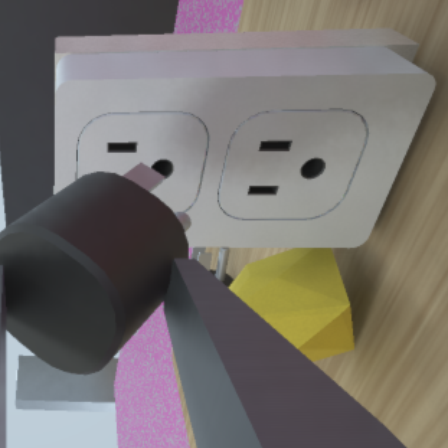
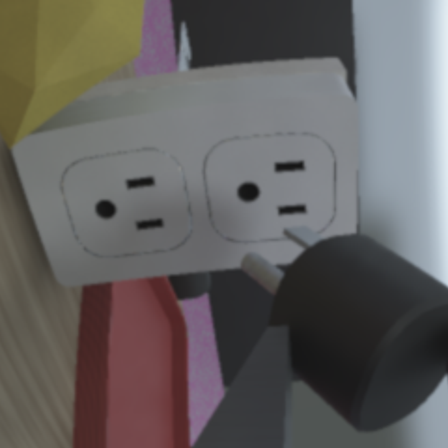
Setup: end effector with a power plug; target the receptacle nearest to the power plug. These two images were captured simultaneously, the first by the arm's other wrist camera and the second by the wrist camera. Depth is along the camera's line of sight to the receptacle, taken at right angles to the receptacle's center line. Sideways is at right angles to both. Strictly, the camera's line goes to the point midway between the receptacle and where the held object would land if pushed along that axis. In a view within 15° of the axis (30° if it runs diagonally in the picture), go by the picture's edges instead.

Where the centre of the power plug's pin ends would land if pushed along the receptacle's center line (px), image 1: [146, 156]
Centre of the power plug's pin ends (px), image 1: [159, 206]

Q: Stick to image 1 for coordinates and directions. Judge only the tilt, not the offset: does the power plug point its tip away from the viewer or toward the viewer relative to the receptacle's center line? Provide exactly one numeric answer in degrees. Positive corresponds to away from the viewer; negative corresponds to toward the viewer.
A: 13.6
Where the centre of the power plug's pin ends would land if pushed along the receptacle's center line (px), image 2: [266, 203]
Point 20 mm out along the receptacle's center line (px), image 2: [274, 229]

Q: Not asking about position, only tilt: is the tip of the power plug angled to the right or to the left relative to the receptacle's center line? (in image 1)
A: Right
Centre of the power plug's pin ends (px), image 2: [269, 256]
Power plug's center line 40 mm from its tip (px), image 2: [400, 355]
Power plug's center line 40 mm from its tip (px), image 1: [59, 294]
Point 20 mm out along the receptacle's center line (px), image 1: [148, 208]

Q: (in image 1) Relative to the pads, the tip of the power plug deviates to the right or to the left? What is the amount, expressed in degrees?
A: Right, 38.3°
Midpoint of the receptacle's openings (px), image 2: [271, 190]
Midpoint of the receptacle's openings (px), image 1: [139, 169]

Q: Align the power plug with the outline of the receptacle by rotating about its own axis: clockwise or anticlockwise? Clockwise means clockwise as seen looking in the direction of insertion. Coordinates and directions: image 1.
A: Anticlockwise

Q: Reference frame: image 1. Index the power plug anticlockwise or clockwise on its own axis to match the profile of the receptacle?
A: Anticlockwise

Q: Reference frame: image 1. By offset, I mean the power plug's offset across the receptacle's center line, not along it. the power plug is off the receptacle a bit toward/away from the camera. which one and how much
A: toward, 3.1 mm
